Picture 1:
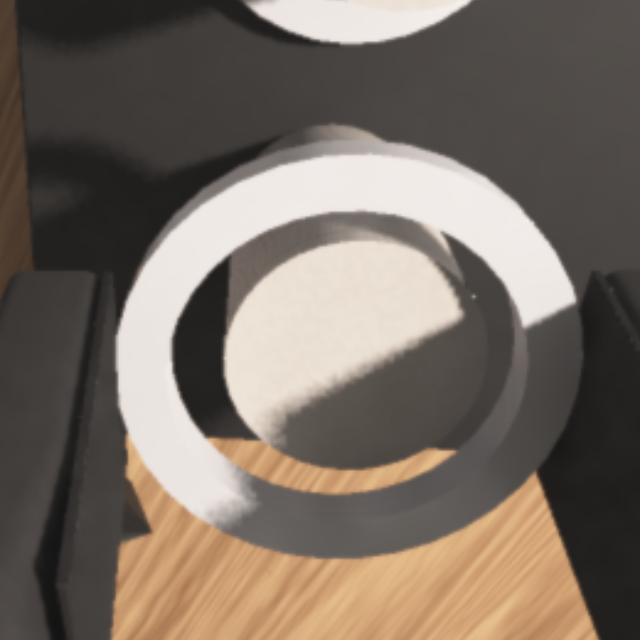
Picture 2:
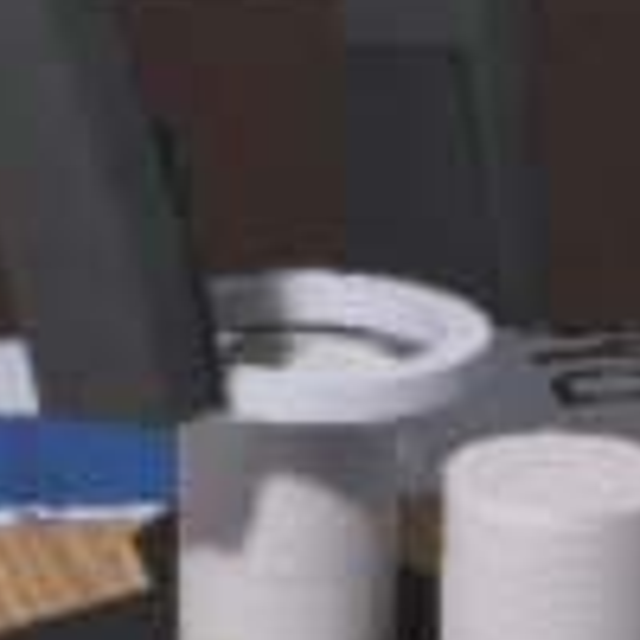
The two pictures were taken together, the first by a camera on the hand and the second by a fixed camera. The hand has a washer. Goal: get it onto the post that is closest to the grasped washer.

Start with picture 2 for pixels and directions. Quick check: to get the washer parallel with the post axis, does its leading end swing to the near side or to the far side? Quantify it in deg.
0.1° to the far side
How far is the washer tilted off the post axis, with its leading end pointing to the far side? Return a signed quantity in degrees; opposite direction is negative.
-0.1
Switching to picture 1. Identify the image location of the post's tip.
(354, 363)
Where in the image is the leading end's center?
(340, 356)
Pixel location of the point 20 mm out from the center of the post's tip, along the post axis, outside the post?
(381, 494)
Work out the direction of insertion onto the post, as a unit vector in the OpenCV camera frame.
[0.05, -0.48, 0.88]
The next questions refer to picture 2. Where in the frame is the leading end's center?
(304, 365)
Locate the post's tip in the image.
(290, 368)
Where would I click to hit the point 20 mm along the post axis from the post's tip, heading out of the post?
(292, 198)
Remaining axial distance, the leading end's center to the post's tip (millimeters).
0 mm
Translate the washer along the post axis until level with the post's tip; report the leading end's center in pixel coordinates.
(304, 367)
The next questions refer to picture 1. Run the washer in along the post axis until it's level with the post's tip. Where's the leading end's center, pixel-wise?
(339, 355)
